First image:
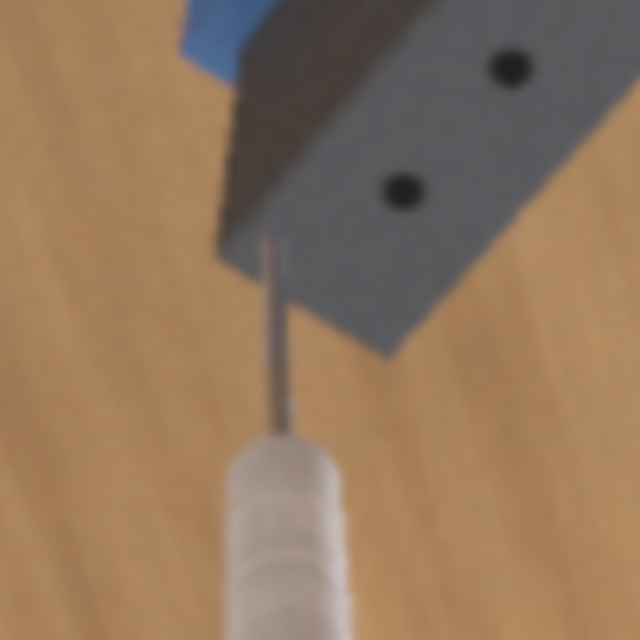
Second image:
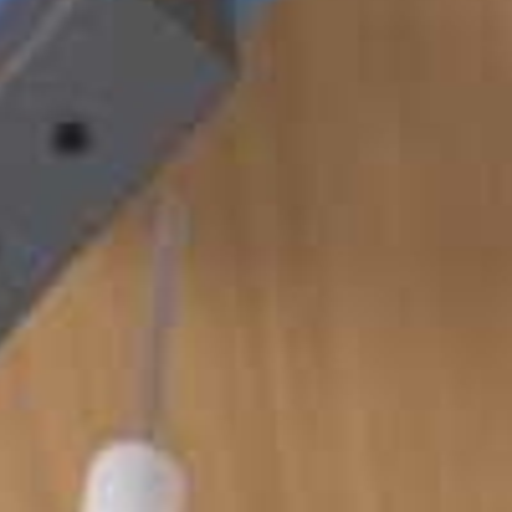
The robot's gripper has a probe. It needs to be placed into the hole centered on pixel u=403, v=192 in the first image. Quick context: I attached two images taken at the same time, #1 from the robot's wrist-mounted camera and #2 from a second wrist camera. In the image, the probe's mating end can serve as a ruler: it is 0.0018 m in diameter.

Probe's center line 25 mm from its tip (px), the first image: (278, 385)
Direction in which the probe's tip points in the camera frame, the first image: [0.01, -0.20, 0.98]
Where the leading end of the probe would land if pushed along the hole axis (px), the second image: (176, 157)
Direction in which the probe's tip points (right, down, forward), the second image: [0.16, -0.49, 0.86]
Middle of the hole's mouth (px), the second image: (72, 138)
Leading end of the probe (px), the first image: (272, 231)
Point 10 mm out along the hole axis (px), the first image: (400, 275)
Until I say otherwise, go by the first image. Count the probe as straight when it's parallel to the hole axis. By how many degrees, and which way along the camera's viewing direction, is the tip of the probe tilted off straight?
14° away from the camera
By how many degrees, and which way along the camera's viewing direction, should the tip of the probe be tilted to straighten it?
14° toward the camera
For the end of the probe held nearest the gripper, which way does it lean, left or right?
right
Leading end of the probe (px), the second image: (178, 184)
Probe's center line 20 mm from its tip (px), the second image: (158, 325)
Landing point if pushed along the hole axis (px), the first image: (277, 178)
